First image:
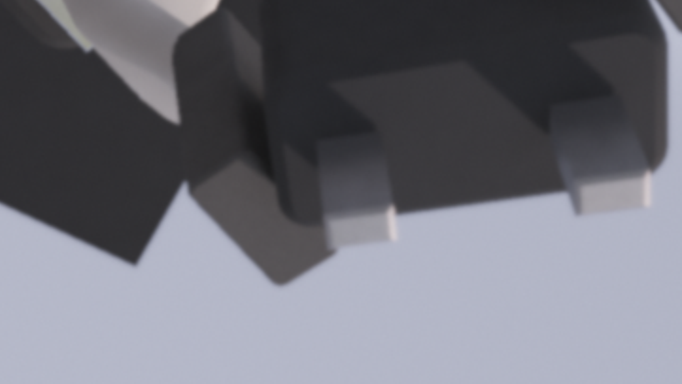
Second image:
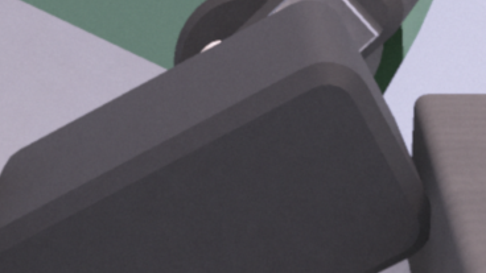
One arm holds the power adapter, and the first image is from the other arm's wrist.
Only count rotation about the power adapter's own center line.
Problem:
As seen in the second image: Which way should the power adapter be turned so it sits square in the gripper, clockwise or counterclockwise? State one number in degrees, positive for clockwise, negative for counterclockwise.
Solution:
28
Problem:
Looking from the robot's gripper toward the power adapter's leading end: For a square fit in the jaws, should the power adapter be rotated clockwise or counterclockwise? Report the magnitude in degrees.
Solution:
28° clockwise
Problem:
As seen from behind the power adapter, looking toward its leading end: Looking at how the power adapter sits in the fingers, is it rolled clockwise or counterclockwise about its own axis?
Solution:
Counterclockwise
